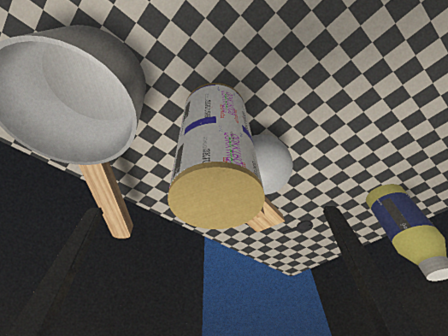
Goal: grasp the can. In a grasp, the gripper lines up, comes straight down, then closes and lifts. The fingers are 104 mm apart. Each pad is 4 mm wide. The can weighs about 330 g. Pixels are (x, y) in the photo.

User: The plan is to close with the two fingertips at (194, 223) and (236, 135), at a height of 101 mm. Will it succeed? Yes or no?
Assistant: Yes
